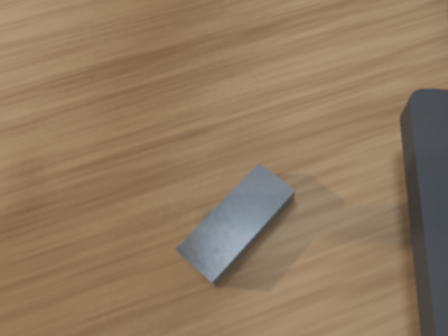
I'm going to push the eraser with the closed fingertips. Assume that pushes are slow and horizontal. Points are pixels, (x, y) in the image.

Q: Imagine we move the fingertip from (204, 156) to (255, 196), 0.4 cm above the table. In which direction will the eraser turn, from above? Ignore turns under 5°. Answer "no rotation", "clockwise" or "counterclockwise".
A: clockwise
